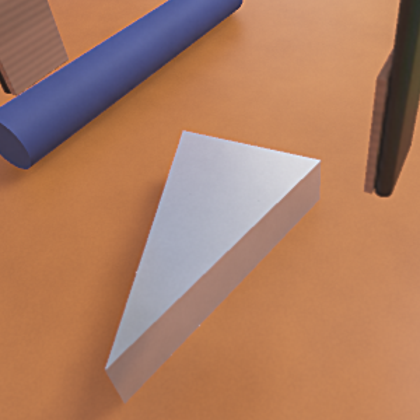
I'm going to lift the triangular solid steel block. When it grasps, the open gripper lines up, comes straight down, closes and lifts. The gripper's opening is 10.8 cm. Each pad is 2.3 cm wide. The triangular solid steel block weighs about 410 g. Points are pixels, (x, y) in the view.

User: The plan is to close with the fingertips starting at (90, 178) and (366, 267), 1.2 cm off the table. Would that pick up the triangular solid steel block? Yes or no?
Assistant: Yes
